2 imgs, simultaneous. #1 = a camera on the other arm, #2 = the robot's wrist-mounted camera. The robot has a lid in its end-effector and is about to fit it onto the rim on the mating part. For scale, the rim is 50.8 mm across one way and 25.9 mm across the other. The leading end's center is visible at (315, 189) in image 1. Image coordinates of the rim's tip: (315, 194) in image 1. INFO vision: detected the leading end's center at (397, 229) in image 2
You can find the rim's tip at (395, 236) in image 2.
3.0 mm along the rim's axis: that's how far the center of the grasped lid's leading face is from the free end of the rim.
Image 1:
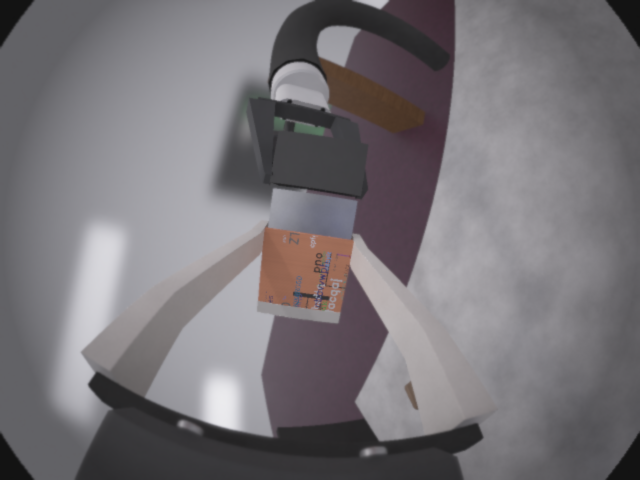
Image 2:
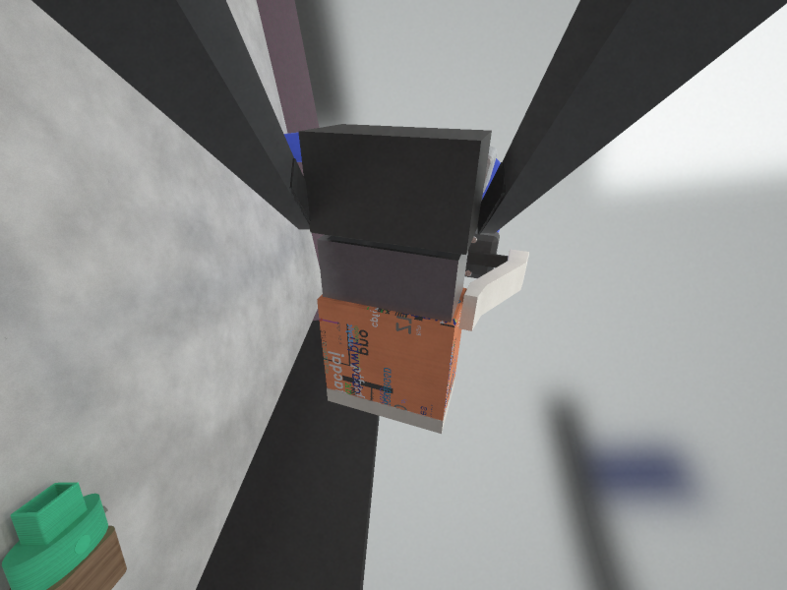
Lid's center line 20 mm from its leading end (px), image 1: (320, 160)
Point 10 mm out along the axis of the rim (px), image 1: (317, 179)
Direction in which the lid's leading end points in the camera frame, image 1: [-0.15, 0.98, 0.16]
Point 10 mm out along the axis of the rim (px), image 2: (396, 209)
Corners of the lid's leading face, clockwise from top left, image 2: (310, 233), (347, 209), (478, 225), (466, 255)
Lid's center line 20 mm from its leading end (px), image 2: (398, 171)
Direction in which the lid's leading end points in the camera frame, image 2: [-0.01, 0.86, 0.51]
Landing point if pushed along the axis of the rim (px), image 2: (397, 236)
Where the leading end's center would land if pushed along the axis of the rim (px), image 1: (314, 194)
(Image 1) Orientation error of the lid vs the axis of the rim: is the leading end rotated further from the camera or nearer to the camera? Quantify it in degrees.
0°
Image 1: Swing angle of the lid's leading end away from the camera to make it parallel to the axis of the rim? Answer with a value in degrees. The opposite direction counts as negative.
0
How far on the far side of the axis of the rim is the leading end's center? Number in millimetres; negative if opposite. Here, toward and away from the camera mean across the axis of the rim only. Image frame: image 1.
0
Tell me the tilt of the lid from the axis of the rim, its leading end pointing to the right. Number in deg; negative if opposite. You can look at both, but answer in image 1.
0
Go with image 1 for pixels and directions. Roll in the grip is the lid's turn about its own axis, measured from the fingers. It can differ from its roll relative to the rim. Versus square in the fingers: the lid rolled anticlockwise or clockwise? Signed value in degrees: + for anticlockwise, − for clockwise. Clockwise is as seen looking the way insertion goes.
-18
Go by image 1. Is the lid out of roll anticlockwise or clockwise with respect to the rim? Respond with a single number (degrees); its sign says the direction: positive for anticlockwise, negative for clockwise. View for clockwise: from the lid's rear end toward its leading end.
0
